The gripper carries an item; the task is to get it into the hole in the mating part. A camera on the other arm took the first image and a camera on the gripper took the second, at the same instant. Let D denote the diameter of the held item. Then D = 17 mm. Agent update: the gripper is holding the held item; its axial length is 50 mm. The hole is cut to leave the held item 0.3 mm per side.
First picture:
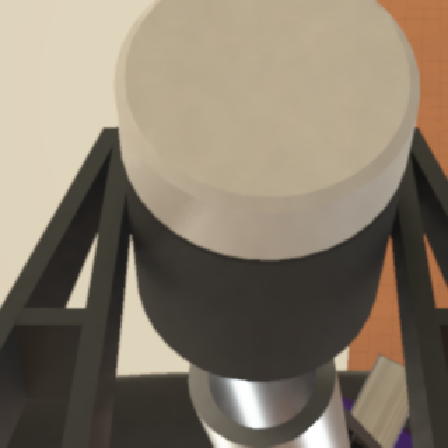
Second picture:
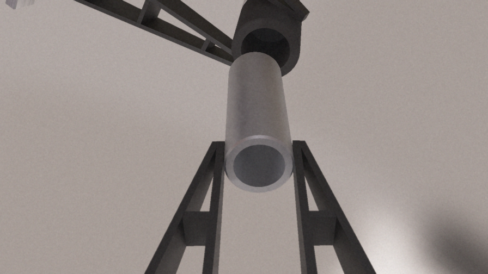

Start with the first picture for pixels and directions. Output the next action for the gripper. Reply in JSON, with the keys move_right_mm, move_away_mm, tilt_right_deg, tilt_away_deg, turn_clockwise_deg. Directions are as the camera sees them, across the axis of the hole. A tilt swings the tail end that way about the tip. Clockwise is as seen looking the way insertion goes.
{"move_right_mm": -1.1, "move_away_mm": 2.4, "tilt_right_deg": -7, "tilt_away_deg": -4, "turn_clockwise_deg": 0}
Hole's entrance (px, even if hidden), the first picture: (257, 268)
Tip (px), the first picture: (261, 374)
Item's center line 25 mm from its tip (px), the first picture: (281, 435)
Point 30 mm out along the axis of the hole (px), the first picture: (251, 381)
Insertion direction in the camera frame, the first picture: [0.03, -0.56, -0.83]
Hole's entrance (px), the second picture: (265, 50)
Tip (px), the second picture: (254, 76)
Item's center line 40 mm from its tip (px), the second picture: (258, 143)
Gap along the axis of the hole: 21.8 mm
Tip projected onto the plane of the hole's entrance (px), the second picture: (260, 45)
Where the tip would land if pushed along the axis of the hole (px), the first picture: (267, 290)

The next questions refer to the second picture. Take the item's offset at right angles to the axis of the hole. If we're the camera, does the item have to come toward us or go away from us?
away from us

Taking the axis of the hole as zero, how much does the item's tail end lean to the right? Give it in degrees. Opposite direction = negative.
6

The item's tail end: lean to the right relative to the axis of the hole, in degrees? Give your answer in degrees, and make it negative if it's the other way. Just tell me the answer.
6
